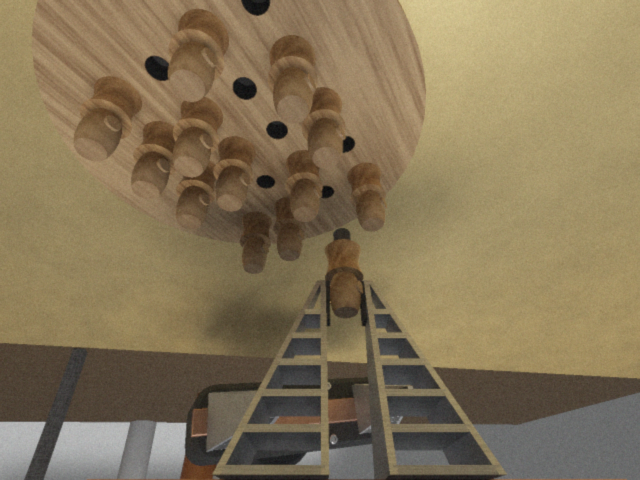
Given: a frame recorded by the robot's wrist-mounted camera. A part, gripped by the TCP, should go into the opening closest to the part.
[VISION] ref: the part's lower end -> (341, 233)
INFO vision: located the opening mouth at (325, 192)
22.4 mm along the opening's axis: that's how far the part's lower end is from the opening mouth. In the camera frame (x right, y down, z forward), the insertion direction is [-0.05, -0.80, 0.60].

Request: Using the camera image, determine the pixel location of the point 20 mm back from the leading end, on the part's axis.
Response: (343, 273)
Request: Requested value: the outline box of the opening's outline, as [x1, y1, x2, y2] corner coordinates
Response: [316, 185, 334, 198]
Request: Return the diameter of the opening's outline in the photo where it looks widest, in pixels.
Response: 18 px
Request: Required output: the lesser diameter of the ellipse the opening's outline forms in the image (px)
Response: 13 px
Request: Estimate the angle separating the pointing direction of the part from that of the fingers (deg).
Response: 0 degrees
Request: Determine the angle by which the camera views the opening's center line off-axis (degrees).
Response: 45 degrees
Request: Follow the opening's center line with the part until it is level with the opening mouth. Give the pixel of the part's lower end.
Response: (337, 194)
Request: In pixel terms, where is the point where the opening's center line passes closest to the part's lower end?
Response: (328, 231)
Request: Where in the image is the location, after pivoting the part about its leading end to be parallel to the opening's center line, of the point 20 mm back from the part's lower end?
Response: (346, 274)
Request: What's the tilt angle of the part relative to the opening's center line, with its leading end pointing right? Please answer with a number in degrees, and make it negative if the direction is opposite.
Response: 2
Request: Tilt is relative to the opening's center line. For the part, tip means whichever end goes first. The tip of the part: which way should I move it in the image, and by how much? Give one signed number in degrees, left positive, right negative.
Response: 2°
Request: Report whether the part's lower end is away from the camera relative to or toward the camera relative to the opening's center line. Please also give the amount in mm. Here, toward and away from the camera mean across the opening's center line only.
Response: Away, 2 mm
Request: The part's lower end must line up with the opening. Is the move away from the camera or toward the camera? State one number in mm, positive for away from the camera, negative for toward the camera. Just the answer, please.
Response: -2
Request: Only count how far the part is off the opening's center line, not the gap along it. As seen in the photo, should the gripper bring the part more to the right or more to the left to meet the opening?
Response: It should bring it more to the left.
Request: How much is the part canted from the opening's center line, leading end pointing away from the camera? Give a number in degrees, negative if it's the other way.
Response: 3
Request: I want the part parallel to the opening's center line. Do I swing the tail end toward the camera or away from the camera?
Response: Away
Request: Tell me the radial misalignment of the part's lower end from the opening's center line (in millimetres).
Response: 6 mm
